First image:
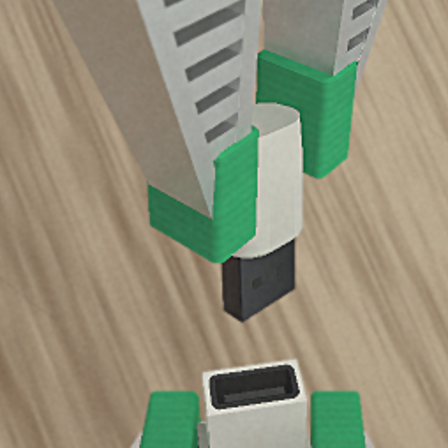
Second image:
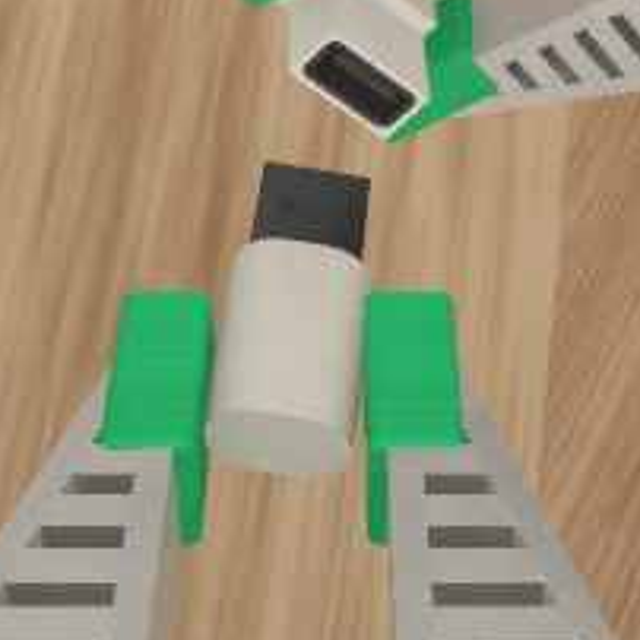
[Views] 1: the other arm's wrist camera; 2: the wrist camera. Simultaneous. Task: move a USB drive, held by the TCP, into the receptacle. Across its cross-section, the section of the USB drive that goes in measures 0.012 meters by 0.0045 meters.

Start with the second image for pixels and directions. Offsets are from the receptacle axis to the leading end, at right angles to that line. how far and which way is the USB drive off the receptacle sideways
5.4 mm left
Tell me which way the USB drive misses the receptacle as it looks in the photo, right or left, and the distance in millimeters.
Left, 5.4 millimeters
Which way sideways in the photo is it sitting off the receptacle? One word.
left
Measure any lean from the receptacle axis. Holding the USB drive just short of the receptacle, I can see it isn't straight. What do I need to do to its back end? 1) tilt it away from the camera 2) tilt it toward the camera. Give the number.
2
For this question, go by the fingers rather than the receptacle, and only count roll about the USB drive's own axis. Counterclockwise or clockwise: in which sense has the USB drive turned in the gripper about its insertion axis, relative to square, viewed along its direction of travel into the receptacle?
Clockwise
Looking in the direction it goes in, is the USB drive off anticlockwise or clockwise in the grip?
clockwise
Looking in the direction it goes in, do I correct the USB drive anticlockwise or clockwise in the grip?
anticlockwise
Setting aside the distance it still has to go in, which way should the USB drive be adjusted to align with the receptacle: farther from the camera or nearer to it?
Nearer
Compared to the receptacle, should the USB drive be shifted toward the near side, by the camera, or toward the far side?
Toward the near side, 2.8 mm.
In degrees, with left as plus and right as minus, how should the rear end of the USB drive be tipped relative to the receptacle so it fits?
-7°
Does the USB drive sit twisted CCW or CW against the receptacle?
It sits twisted 35° CCW.
